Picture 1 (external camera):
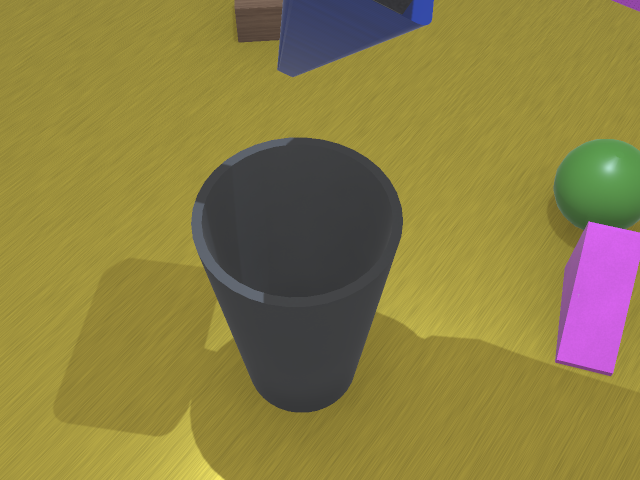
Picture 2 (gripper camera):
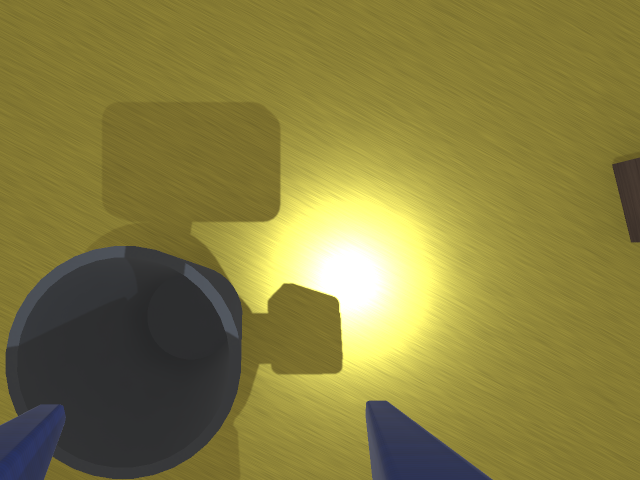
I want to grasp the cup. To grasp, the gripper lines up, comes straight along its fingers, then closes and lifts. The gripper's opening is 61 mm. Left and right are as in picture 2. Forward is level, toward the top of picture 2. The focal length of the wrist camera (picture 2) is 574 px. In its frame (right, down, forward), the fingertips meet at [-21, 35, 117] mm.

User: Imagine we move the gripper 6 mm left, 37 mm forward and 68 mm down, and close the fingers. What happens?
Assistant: A finger hits the cup on the way in.

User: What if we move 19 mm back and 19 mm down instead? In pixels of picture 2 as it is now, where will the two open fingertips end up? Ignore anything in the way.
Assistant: [97, 467] and [356, 463]

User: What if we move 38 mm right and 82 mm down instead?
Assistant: [273, 340] and [447, 339]

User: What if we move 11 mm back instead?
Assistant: [64, 468] and [365, 463]

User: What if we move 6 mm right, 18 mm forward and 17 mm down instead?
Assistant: [120, 311] and [382, 310]
